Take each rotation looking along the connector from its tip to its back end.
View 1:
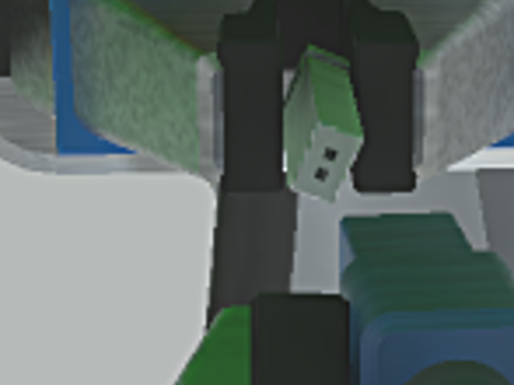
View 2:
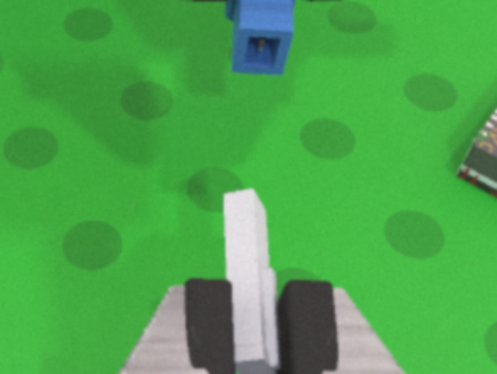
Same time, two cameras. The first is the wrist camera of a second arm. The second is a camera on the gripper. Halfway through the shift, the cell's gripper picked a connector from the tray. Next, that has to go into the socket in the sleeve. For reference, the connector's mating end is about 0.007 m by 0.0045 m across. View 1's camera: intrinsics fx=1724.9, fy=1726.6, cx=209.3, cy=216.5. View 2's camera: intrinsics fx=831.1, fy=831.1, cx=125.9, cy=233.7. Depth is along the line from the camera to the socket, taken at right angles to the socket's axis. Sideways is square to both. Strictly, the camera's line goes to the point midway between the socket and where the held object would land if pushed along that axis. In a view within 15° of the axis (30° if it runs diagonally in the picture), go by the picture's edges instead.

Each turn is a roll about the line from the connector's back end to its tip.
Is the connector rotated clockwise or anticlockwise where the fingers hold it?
Clockwise
